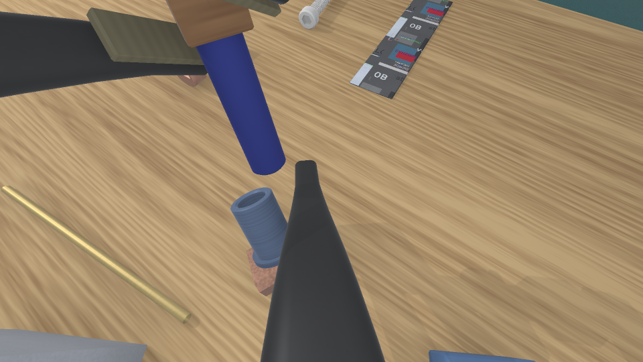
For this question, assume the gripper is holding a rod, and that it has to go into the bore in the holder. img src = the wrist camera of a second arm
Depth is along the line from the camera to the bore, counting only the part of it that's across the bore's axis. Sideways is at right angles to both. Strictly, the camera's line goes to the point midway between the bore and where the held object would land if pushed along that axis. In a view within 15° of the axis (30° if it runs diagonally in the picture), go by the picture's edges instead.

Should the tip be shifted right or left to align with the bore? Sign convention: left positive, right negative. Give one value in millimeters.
11
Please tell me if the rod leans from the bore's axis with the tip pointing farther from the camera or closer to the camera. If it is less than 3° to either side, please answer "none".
Farther
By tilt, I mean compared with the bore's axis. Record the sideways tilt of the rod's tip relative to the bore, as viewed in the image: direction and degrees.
Left, 2°
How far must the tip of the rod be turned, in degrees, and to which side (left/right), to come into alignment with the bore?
2 degrees, right
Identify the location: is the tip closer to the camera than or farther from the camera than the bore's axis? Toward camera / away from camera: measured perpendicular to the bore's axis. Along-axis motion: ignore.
Closer
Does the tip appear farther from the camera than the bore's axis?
No
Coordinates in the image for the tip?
x=269, y=166
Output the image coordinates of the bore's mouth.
x=250, y=198
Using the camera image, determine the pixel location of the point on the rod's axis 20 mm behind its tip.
x=247, y=111
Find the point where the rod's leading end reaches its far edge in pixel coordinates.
x=265, y=159
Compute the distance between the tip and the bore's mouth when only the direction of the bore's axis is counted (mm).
16
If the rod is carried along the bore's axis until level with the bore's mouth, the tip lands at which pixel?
x=287, y=204
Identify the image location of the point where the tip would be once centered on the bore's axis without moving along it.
x=234, y=165
